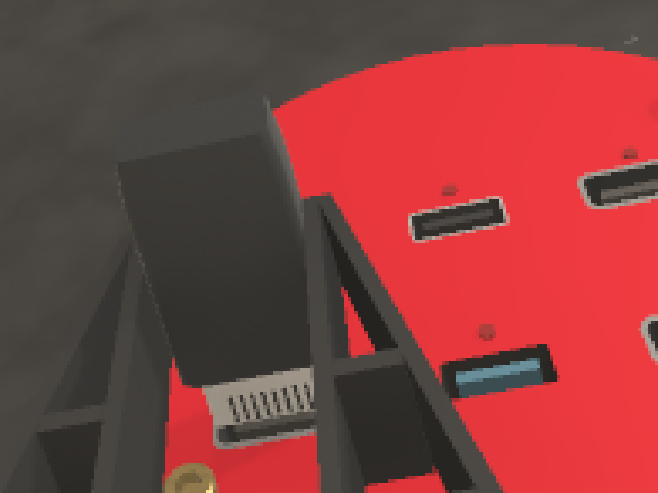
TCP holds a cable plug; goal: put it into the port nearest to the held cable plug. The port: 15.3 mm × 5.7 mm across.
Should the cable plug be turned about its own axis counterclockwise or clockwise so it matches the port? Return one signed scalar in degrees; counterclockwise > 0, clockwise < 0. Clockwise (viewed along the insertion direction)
0
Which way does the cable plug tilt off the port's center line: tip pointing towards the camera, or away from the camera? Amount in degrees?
0°
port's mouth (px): [282, 412]
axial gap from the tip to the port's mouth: 1 mm
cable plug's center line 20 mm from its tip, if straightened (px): [231, 258]
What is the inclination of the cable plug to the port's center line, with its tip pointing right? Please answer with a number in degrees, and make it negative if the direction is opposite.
0
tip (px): [275, 399]
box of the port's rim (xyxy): [217, 379, 348, 445]
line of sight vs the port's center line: 45°
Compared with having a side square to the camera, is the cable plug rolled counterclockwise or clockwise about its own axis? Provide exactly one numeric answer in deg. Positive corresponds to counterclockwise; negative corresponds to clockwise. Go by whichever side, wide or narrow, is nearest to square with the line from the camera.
-13
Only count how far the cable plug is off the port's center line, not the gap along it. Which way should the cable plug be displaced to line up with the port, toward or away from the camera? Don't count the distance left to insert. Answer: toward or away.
toward
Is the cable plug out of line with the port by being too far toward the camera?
No
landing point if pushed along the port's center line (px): [278, 408]
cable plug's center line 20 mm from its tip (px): [231, 257]
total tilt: 0°
